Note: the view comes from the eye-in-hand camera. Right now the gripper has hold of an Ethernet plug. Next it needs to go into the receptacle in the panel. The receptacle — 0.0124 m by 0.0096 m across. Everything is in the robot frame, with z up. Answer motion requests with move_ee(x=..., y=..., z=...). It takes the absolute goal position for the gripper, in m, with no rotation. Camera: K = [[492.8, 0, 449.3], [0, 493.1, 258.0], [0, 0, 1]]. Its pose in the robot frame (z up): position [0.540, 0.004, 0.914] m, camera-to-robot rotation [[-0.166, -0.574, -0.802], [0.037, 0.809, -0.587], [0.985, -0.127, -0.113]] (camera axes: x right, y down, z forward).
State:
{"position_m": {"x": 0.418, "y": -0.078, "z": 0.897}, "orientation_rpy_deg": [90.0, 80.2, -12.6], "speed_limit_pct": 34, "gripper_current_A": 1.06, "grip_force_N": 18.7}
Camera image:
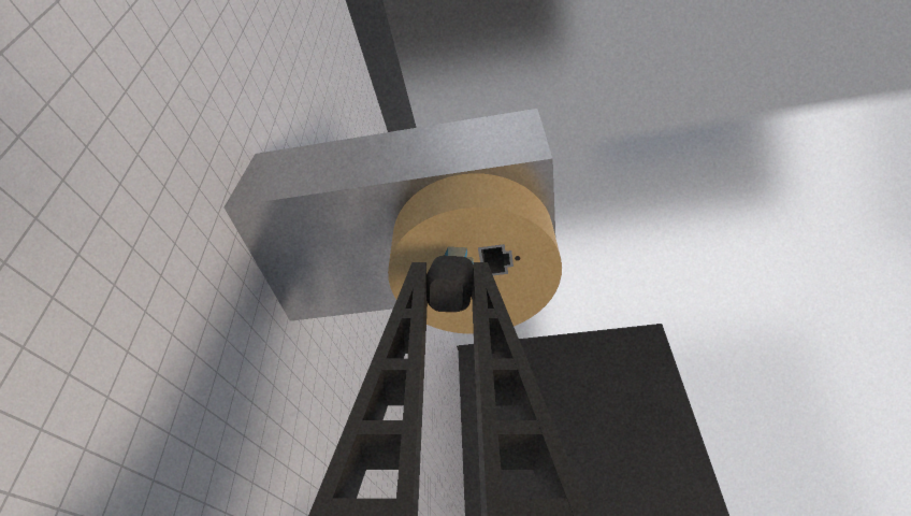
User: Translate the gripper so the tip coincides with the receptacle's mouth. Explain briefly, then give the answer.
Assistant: Now at {"x": 0.418, "y": -0.078, "z": 0.897}
Move by {"x": -0.008, "y": -0.005, "z": 0.012}
x: 0.418 - 0.008 = 0.410
y: -0.078 - 0.005 = -0.083
z: 0.897 + 0.012 = 0.909
=> move_ee(x=0.410, y=-0.083, z=0.909)
